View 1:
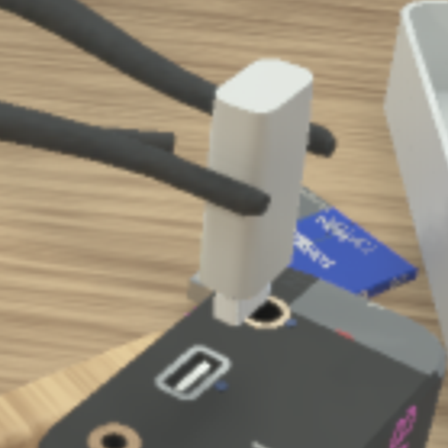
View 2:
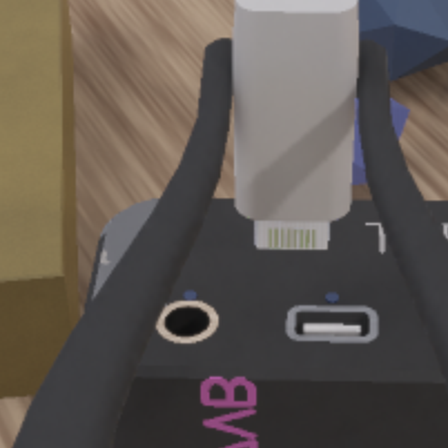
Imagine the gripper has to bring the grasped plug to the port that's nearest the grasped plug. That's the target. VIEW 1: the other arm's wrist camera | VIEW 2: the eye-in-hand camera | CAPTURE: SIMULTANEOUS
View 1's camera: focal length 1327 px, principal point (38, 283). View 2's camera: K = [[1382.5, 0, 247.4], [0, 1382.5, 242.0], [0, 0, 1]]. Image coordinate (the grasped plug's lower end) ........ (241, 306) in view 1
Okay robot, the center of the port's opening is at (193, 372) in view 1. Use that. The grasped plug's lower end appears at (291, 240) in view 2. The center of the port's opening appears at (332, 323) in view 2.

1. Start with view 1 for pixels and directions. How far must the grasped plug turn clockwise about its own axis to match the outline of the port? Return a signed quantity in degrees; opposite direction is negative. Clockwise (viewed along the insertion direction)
1

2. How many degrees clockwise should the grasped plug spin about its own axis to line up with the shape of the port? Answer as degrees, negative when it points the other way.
1

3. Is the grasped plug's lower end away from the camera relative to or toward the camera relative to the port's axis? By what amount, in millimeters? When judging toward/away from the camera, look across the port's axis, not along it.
Away, 3 mm

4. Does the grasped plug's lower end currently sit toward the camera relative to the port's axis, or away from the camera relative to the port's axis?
Away

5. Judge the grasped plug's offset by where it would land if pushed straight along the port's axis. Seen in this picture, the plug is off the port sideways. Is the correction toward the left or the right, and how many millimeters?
Toward the left, 6 mm

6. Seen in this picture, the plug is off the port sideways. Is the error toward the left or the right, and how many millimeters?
Toward the right, 6 mm
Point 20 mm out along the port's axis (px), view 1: (203, 274)
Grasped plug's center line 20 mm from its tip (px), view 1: (252, 202)
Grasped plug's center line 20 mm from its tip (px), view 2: (294, 125)
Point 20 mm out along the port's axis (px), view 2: (334, 216)
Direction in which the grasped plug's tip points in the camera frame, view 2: [0.01, 0.77, 0.64]
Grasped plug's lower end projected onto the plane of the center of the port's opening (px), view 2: (292, 304)
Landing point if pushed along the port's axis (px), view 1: (234, 365)

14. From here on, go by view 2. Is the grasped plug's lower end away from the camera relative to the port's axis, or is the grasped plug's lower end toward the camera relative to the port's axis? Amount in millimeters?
Away, 4 mm

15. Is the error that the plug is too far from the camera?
Yes
